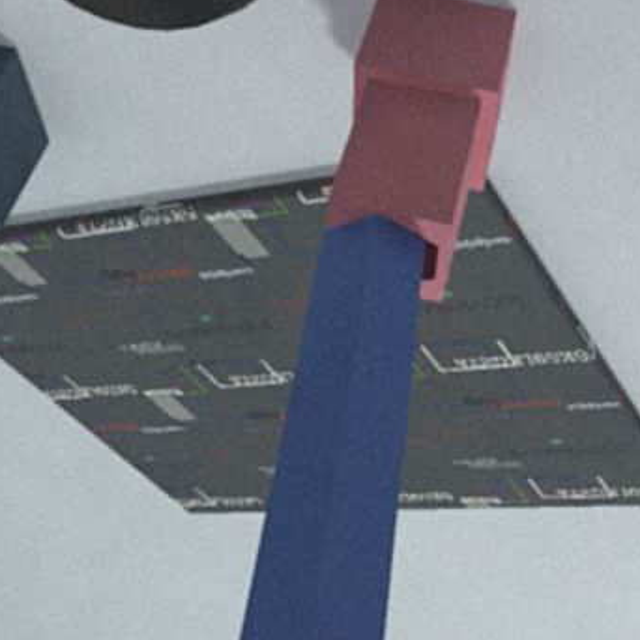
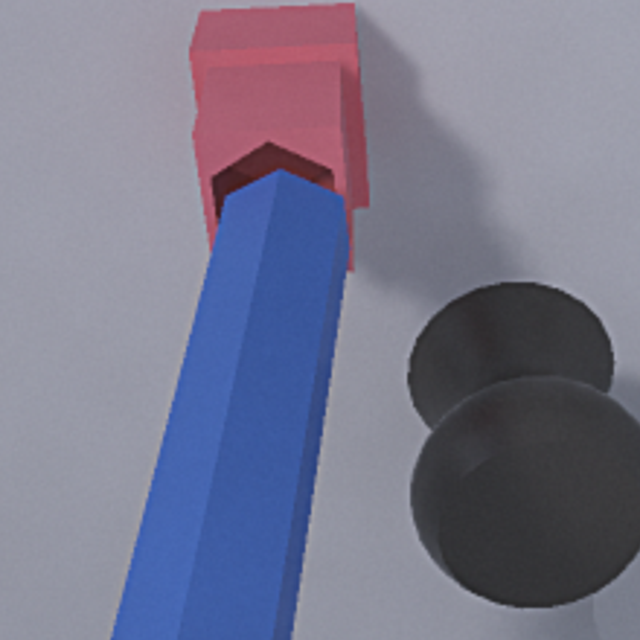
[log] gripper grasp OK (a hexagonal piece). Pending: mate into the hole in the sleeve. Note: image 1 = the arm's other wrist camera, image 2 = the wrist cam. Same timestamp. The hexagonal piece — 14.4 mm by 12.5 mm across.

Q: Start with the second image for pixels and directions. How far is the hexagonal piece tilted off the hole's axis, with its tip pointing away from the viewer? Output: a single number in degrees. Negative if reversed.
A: -14.4
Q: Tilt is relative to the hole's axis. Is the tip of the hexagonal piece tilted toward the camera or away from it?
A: toward
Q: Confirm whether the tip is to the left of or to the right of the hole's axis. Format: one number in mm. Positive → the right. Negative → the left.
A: +1.5
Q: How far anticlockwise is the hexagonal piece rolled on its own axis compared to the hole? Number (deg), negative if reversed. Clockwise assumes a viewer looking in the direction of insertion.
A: 0.0
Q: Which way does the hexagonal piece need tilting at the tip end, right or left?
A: Left
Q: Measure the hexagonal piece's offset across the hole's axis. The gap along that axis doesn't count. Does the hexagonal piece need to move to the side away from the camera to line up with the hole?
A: No
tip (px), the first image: (373, 256)
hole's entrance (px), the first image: (386, 253)
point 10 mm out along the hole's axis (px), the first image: (367, 320)
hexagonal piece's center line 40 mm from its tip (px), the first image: (329, 540)
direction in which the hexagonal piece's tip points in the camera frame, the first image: [0.03, -0.56, 0.83]
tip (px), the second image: (289, 222)
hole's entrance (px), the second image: (276, 205)
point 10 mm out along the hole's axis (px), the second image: (272, 247)
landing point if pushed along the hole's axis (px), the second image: (289, 215)
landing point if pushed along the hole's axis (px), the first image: (376, 245)
